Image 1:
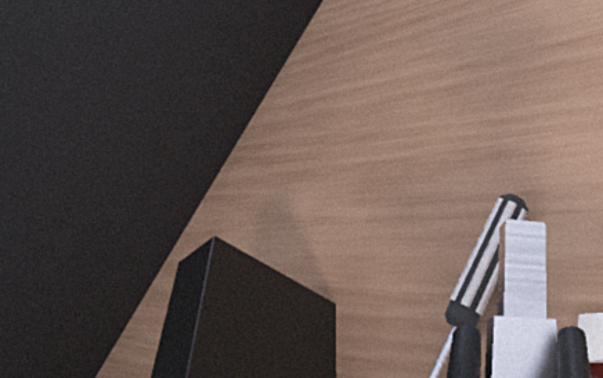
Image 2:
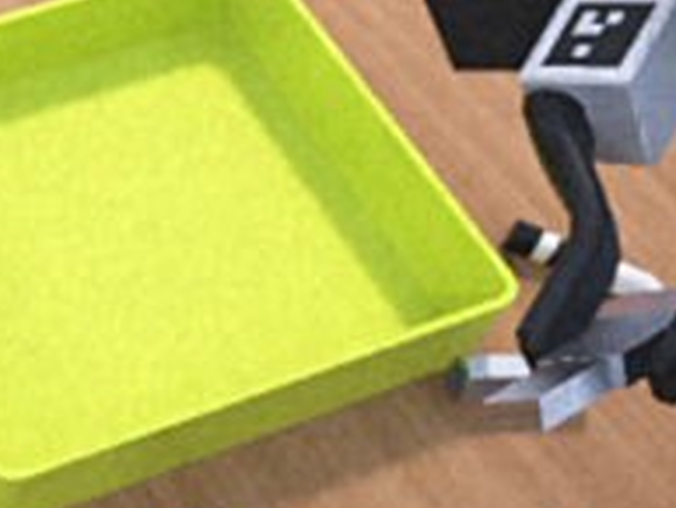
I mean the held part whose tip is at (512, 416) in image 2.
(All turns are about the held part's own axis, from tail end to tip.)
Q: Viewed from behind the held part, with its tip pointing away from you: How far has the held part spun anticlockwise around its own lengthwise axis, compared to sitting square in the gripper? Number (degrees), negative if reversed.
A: -17
